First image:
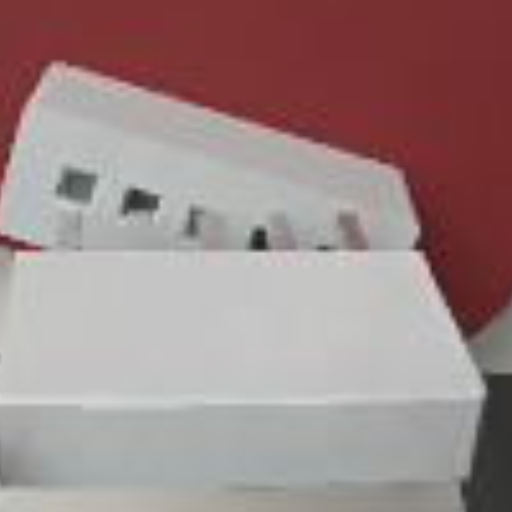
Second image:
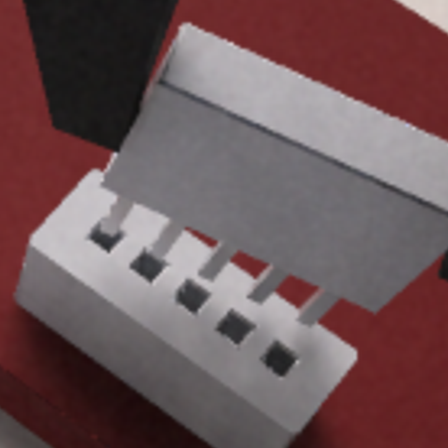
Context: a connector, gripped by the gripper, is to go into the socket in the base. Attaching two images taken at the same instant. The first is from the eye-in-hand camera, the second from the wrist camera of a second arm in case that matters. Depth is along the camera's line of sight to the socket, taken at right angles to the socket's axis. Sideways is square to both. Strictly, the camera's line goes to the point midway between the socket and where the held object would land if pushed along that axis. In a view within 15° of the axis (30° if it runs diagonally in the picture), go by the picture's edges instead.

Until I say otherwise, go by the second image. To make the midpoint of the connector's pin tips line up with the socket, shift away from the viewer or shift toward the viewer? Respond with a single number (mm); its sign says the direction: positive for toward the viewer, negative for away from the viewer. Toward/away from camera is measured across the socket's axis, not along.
1.6
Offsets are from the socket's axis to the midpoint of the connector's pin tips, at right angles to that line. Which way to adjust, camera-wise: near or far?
Near.
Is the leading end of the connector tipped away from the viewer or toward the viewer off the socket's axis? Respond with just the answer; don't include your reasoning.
Away
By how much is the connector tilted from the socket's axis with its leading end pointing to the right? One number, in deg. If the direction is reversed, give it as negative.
-6.1
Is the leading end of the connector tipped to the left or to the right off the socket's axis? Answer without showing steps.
Left
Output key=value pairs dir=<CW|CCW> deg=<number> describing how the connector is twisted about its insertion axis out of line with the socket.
dir=CCW deg=15.8
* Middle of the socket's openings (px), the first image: [204, 228]
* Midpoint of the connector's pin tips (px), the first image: [208, 222]
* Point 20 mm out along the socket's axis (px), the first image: [190, 354]
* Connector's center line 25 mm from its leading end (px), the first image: [236, 412]
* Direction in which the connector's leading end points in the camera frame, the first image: [-0.06, -0.34, 0.94]
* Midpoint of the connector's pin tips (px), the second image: [207, 272]
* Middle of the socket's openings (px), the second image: [192, 297]
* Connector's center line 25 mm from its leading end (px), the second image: [311, 143]
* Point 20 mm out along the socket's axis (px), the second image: [249, 184]
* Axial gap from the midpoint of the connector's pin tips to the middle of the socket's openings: 2.5 mm
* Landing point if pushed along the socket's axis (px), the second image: [200, 284]
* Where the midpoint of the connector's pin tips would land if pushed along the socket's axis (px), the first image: [209, 209]
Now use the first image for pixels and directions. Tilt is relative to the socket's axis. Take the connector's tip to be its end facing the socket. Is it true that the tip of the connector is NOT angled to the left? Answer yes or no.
no
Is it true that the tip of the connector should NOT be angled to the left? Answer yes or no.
yes
